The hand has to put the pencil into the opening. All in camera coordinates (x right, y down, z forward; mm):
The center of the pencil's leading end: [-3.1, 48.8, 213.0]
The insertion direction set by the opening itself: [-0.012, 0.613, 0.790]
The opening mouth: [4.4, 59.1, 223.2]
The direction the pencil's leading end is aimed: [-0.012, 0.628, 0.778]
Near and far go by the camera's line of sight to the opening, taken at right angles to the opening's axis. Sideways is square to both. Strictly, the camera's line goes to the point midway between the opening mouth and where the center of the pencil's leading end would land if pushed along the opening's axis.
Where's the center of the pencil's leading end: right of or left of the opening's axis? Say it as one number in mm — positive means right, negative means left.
-7.8
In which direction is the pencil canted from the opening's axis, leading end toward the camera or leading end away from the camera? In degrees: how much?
Toward, 1.1°
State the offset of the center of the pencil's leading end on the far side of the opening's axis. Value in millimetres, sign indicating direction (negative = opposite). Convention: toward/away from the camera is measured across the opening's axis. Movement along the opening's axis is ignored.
1.7
